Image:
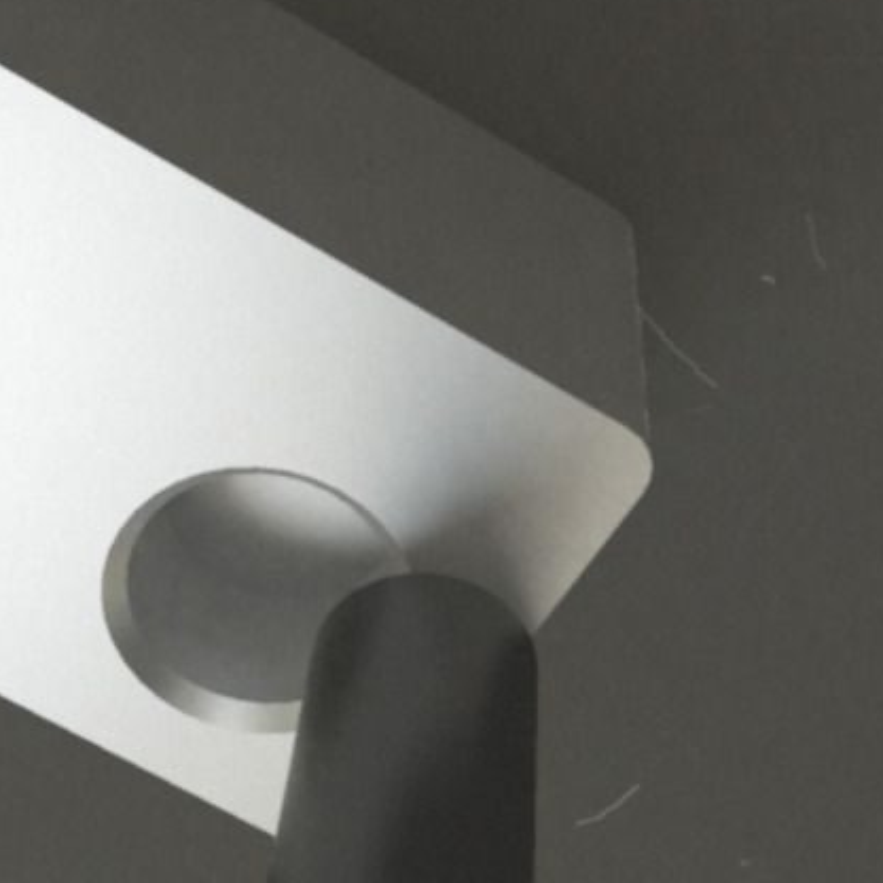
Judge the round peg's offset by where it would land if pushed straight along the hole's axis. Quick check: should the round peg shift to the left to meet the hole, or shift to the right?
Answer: It should shift to the left.

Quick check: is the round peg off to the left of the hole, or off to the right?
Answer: It's off to the right.

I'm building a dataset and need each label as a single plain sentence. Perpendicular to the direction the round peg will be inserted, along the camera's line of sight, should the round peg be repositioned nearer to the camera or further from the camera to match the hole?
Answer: It should be repositioned nearer to the camera.
